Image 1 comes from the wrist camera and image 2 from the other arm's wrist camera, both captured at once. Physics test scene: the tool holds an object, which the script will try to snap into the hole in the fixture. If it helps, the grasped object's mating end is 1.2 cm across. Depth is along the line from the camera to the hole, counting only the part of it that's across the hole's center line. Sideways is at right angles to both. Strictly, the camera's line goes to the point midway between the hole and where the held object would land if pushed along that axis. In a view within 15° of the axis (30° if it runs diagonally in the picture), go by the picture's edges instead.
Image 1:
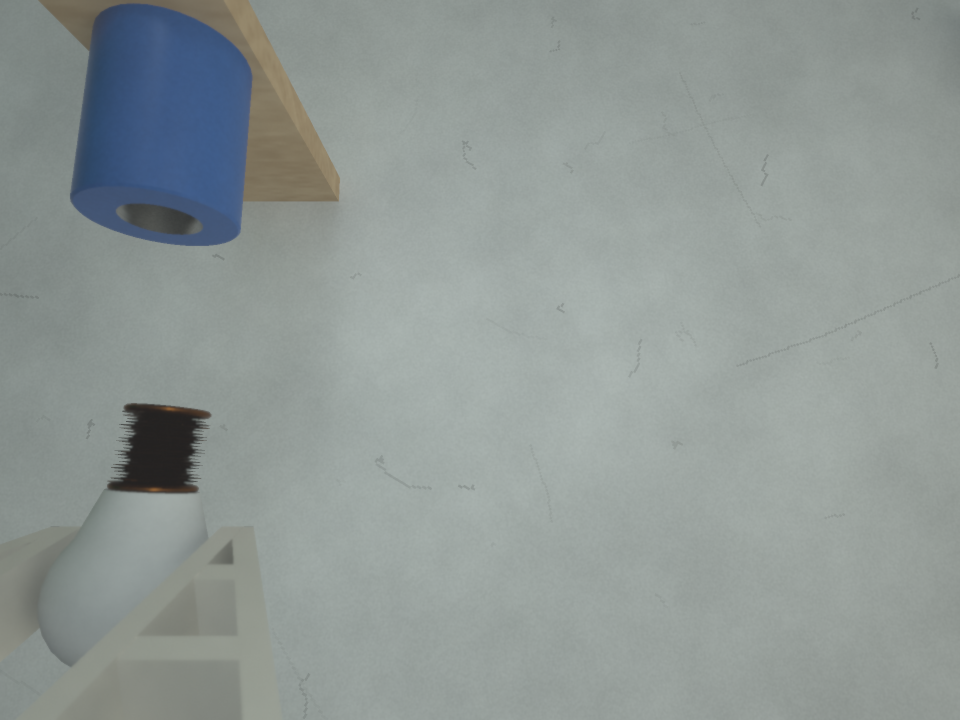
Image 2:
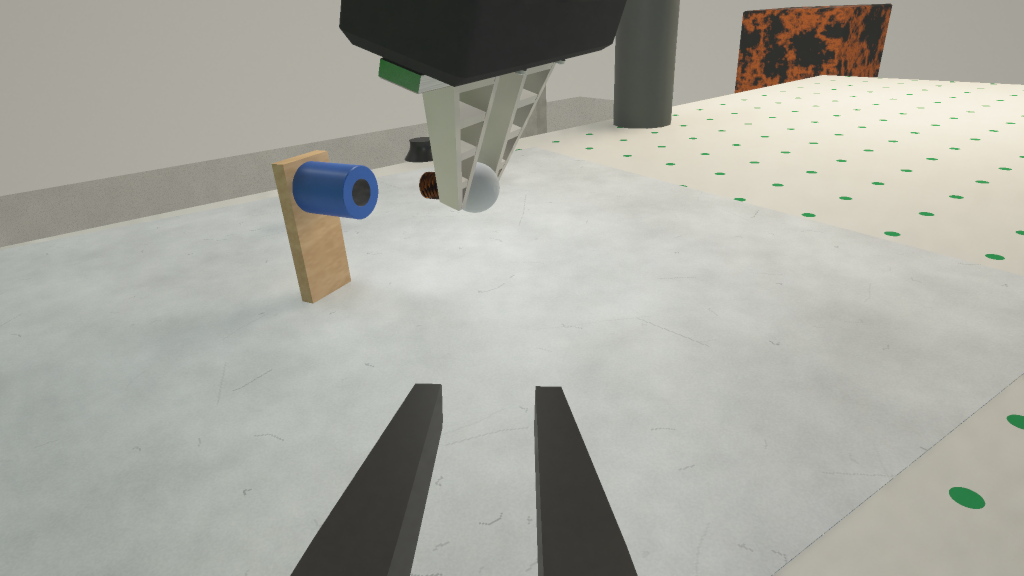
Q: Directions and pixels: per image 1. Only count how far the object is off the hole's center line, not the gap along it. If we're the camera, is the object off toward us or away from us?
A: toward us

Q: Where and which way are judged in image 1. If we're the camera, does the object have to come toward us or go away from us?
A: away from us

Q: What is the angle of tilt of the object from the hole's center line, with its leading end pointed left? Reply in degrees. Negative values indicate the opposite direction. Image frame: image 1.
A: -5

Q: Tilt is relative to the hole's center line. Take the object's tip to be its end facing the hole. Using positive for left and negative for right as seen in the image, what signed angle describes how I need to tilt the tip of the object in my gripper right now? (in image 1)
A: 5°

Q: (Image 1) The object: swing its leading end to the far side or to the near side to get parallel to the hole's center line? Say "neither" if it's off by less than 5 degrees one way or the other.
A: neither

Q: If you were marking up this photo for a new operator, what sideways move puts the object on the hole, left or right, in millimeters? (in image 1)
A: Left, 3.7 mm

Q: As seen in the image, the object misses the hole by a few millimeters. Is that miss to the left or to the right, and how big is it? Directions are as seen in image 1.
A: To the right, 3.7 mm
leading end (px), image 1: [169, 408]
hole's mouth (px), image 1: [161, 220]
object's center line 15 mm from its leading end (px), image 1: [149, 512]
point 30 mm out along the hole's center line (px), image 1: [142, 398]
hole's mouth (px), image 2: [361, 192]
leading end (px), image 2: [427, 185]
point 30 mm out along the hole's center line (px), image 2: [415, 198]
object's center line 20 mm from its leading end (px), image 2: [464, 187]
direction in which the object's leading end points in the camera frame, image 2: [-0.86, -0.13, 0.50]
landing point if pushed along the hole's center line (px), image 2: [369, 179]
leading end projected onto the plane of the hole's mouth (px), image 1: [188, 209]

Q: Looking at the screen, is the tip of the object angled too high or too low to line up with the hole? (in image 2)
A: Too low
